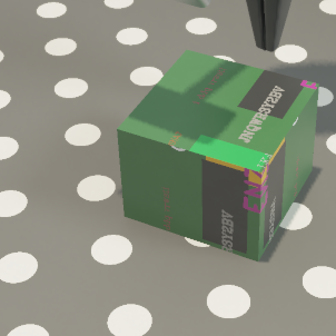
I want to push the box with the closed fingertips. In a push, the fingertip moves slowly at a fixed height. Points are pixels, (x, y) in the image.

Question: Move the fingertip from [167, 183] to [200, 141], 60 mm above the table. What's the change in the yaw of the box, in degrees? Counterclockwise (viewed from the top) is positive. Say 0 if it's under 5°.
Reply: 0
